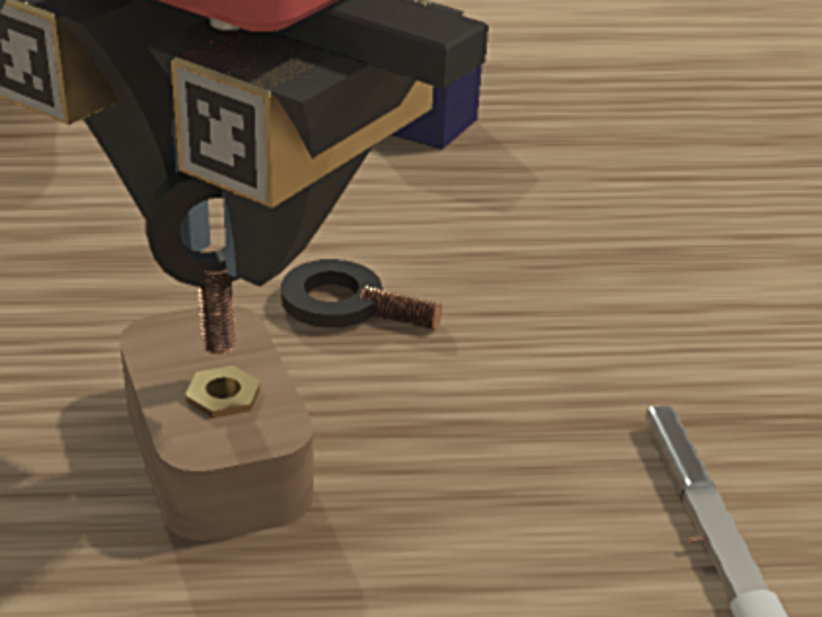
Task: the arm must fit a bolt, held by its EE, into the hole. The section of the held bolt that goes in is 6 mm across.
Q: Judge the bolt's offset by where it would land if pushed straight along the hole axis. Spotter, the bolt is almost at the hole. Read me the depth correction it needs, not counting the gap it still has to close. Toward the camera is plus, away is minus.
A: +4 mm
